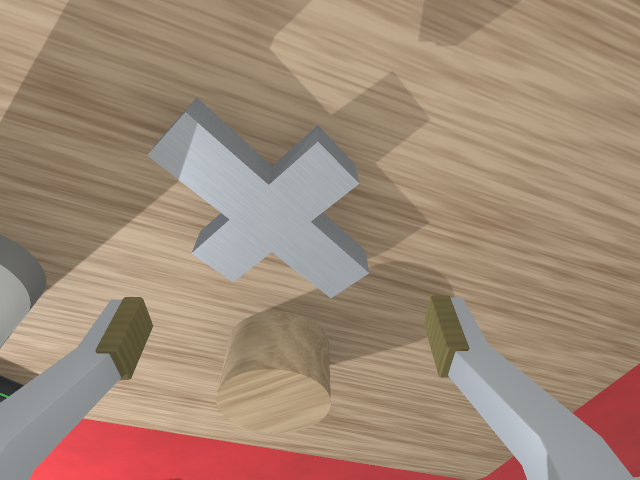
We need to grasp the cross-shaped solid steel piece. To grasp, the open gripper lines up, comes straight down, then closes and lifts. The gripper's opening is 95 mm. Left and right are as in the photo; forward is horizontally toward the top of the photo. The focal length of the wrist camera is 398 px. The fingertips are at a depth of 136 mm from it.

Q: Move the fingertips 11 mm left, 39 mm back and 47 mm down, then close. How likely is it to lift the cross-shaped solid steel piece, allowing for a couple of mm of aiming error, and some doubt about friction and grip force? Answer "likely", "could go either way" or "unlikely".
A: unlikely
